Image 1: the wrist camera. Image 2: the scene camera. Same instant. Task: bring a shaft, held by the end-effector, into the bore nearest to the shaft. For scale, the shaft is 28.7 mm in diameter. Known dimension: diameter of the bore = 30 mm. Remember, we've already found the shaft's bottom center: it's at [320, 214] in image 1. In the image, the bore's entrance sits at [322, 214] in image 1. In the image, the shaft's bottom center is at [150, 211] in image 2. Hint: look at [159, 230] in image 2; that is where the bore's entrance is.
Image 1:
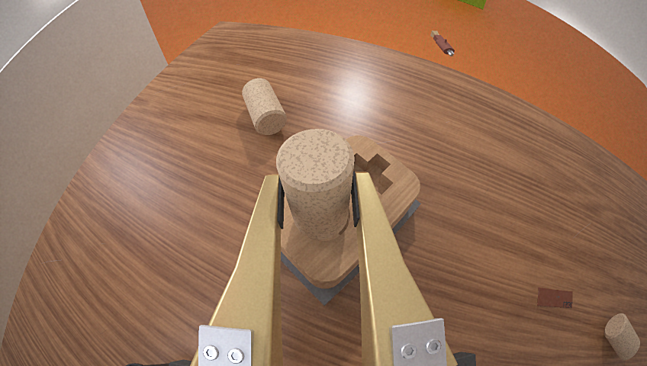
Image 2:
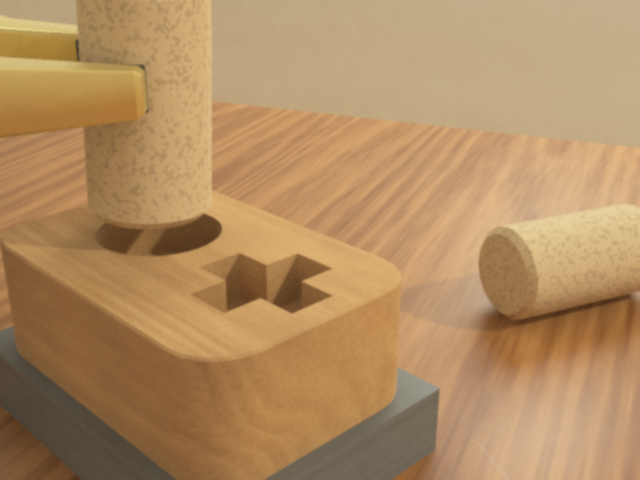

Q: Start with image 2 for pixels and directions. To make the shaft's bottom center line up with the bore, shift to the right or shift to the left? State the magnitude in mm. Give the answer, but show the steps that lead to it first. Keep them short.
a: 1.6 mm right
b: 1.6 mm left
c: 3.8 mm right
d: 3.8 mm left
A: Bottom at [150, 211], bore at [159, 230]
Gap along the axis ≈ 4.7 mm
Pushed straight in, it lands at [152, 229]
Its miss has a component of 7.0 px to the left
Scale that way ≈ 4.25 px/mm
Offset = 7.0 / 4.25 = 1.6 mm
So: a
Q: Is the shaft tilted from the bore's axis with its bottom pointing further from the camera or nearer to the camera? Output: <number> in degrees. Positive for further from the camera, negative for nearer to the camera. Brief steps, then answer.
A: Bottom at [150, 211]
30 mm back along its center line: [147, 85]
If it were straight, that would be at [141, 86]
The difference has a component of 0.7 px further from the camera
At about 0.97 px/mm, that's 0.7 / 0.97 = 0.7 mm
Its top leans asin(0.7 / 30) = 1° that way, so its bottom points nearer to the camera
So: -1
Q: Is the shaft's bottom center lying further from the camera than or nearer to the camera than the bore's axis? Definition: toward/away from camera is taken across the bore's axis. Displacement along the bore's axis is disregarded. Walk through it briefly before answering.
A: Image 2: bottom at [150, 211], bore at [159, 230]
Image 1: bottom at [320, 214], bore at [322, 214]
Let g be the gap along the axis, d the offset away from image 2's camera, and s the offset to the right in image 2
s ≈ -1.6 mm
In image 2 it looks 4.9 mm out along the axis: 0.93 g + 0.37 d = 4.9
In image 1 it looks -1.1 mm across the axis (right is positive): -0.98 d - 0.19 s = -1.1
Solving: g = 4.7 mm, d = 1.4 mm
So: further
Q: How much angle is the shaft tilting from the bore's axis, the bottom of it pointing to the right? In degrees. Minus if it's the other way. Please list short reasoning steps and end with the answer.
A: Bottom at [150, 211]
30 mm back along its center line: [147, 85]
If it were straight, that would be at [141, 86]
The difference has a component of 6.1 px to the right
At about 4.54 px/mm, that's 6.1 / 4.54 = 1.3 mm
Its top leans asin(1.3 / 30) = 2° that way, so its bottom points to the left
So: -2
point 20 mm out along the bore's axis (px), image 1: [322, 198]
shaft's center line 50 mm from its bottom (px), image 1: [314, 157]
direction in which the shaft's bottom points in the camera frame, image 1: [0.06, 0.53, 0.84]
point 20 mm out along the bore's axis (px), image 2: [153, 150]
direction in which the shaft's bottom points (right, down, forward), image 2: [-0.05, 0.93, 0.36]
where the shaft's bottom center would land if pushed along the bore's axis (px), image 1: [320, 218]
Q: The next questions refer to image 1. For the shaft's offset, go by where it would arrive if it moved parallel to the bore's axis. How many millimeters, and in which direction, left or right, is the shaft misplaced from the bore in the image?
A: 1.1 mm, left
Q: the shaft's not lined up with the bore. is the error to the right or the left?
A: to the left
